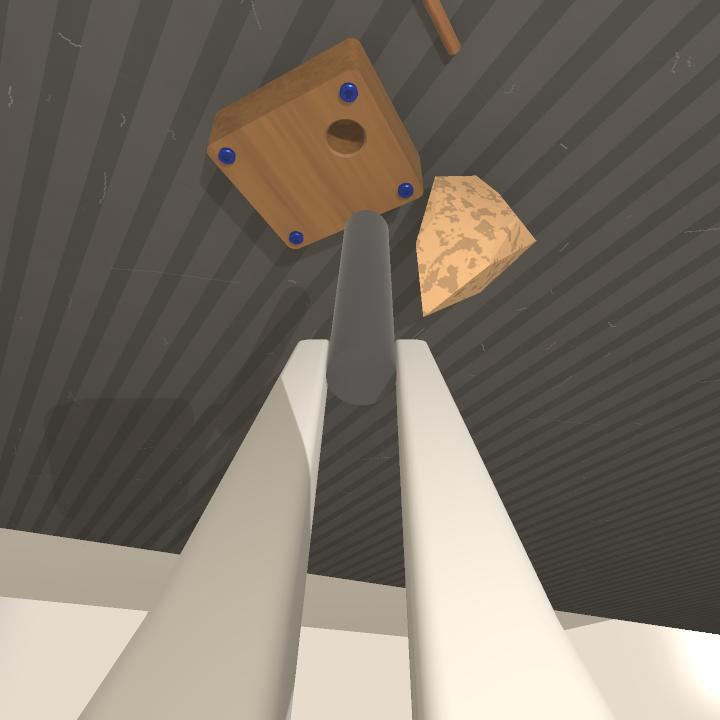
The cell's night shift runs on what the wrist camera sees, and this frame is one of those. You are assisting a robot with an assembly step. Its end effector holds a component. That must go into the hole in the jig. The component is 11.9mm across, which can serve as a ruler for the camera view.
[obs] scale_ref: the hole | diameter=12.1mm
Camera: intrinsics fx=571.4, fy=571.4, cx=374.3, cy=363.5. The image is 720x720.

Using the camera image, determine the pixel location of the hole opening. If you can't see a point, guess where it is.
(345, 138)
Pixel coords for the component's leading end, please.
(366, 231)
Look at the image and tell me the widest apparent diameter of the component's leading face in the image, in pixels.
44 px
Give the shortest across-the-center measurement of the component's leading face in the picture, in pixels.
42 px
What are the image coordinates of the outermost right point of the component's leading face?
(388, 231)
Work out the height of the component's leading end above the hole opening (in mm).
43 mm
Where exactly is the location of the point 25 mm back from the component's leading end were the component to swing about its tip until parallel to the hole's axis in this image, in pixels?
(367, 301)
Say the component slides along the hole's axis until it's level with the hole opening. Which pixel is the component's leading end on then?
(364, 136)
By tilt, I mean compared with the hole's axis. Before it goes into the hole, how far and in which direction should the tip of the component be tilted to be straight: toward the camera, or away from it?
22° toward the camera
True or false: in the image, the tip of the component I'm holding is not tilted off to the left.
True
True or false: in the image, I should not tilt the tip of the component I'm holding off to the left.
False
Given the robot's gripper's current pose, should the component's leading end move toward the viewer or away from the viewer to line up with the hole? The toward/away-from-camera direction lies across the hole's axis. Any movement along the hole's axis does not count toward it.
away
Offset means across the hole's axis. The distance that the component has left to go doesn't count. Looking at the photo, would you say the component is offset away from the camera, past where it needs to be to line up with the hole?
No
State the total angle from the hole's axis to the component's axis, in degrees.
22°
